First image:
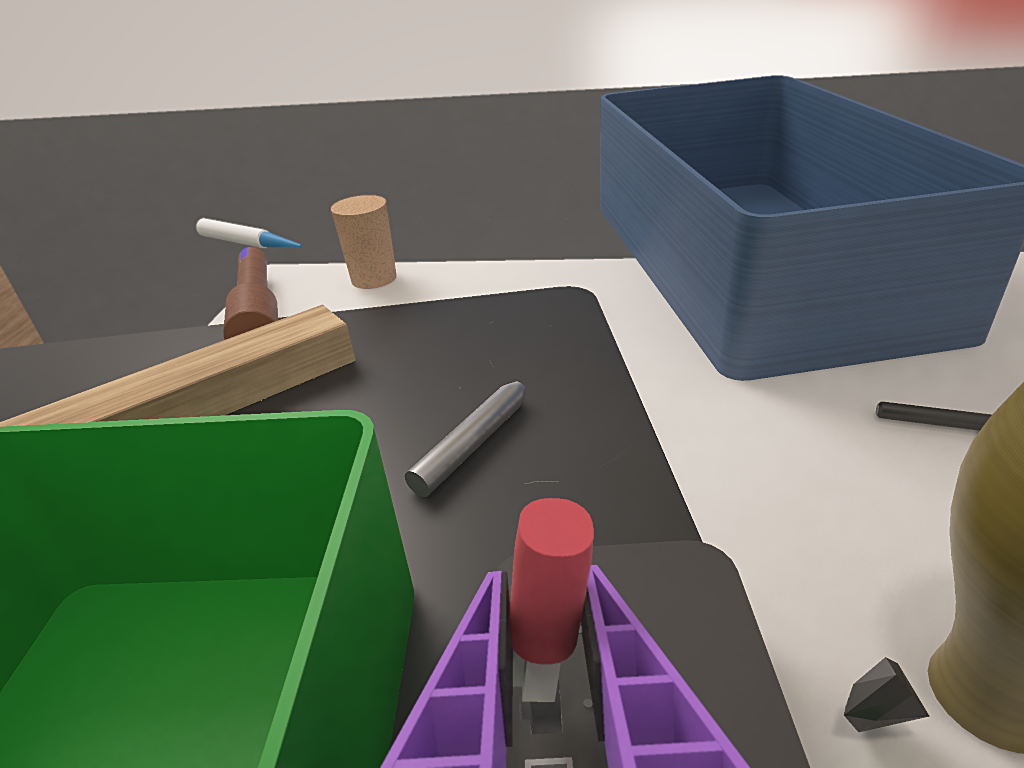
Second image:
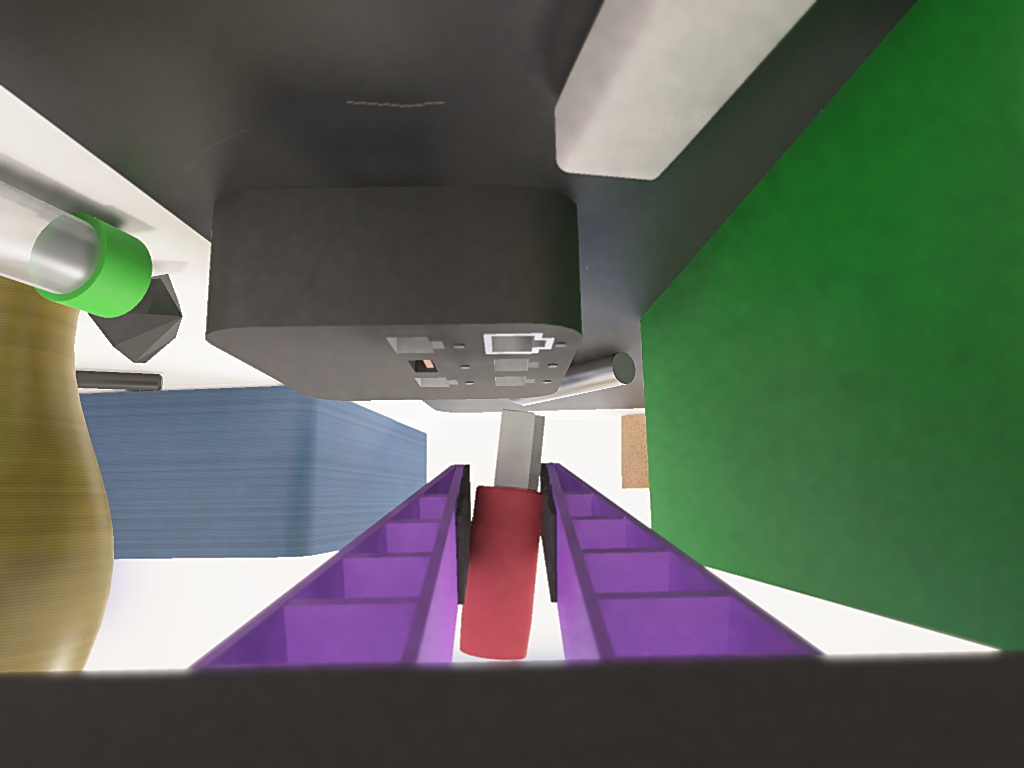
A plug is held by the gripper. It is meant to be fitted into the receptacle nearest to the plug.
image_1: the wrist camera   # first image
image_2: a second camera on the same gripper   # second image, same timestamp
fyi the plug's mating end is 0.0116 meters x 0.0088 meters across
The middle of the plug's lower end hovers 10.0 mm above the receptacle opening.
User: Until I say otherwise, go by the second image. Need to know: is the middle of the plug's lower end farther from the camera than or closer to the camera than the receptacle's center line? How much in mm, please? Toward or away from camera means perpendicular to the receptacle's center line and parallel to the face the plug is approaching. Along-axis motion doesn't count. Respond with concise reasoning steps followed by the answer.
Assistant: The second image: leading end at [518, 414], receptacle at [511, 365]
The first image: leading end at [537, 676], receptacle at [545, 706]
Let g be the gap along the axis, d the offset away from the second image's camera, and s the offset to the right in the second image
s ≈ 1.2 mm
In the second image it looks 10.0 mm out along the axis: 0.98 g + 0.2 d = 10.0
In the first image it looks 5.9 mm out along the axis: 0.49 g + 0.87 d = 5.9
Solving: g = 10.0 mm, d = 1.2 mm
=> 1.2 mm farther

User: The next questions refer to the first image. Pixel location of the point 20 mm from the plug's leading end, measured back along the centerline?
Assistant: [544, 618]

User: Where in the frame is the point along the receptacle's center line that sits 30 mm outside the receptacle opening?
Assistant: [538, 623]

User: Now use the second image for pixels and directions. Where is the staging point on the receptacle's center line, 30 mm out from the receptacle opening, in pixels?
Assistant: [513, 514]

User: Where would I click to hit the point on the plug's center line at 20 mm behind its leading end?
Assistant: [507, 513]

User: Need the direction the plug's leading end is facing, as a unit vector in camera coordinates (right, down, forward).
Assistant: [0.11, -0.98, 0.18]

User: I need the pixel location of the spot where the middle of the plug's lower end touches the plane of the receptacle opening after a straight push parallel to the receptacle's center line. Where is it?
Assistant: [517, 366]

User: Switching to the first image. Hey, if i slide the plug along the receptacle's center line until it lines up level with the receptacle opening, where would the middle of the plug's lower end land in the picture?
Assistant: [539, 701]
